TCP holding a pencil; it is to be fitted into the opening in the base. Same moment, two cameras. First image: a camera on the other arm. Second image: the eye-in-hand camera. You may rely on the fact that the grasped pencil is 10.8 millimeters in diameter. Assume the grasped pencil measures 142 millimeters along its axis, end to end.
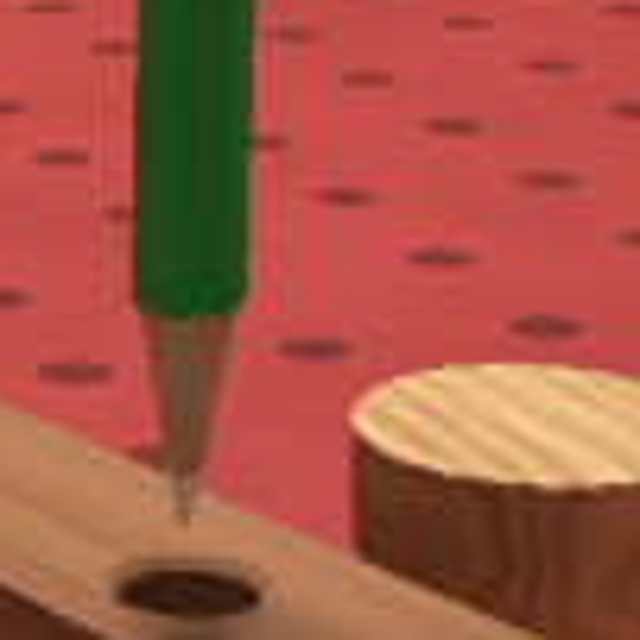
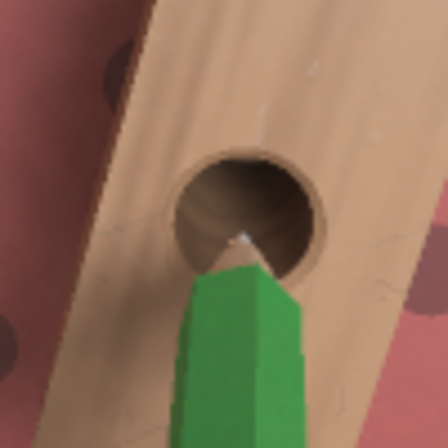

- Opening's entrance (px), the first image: (188, 585)
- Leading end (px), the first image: (183, 525)
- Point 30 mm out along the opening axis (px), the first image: (197, 279)
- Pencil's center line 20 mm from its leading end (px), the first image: (188, 322)
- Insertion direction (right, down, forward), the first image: [0.00, 0.95, 0.30]
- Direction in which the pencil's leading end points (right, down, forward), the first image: [0.01, 0.95, 0.30]
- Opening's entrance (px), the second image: (243, 227)
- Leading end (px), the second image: (241, 239)
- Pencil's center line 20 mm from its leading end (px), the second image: (239, 311)
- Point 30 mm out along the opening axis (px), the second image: (241, 337)
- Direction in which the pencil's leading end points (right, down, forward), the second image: [0.02, -0.38, 0.92]
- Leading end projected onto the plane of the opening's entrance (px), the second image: (242, 220)
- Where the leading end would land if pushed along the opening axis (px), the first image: (181, 583)
